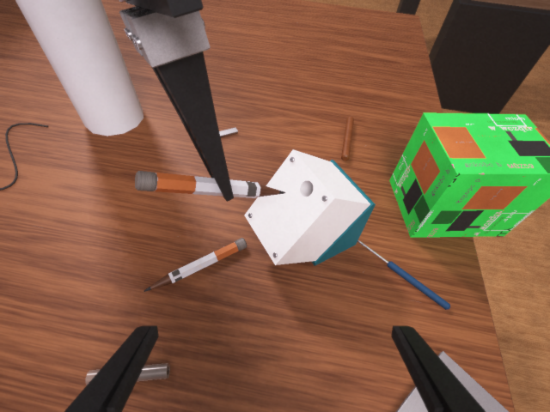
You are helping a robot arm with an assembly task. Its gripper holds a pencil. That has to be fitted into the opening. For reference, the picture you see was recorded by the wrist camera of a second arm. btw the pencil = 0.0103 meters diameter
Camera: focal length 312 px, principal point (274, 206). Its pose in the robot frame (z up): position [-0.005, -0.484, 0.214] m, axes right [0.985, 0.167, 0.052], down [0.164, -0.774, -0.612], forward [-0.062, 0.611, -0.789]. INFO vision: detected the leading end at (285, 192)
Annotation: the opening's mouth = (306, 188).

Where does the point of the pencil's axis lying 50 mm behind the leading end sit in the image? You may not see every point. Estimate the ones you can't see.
(216, 187)

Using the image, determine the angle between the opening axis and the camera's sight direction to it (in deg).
37°

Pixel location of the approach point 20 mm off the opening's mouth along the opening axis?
(289, 185)

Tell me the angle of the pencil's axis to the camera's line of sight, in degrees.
55°

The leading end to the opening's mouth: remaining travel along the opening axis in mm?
20 mm

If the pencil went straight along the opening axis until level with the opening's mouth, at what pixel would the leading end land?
(302, 195)

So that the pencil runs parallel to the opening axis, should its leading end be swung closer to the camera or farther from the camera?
Farther

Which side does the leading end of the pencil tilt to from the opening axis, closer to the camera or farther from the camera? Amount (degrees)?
Closer, 14°

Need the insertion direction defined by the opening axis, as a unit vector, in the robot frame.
[0.62, 0.51, -0.59]

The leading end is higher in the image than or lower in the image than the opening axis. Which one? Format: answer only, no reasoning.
Lower

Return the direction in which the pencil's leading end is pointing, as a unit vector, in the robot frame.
[0.79, 0.44, -0.42]

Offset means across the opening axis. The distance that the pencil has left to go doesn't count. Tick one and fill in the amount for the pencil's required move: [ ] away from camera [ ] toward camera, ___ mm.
Toward camera, 2 mm

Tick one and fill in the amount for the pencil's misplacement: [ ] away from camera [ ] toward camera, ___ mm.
Away from camera, 2 mm

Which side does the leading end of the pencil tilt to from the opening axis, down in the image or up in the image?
Up

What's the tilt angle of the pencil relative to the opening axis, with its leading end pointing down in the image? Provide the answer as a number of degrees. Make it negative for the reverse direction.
-4

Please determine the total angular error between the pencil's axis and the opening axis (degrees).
14°

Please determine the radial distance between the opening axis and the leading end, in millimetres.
6 mm
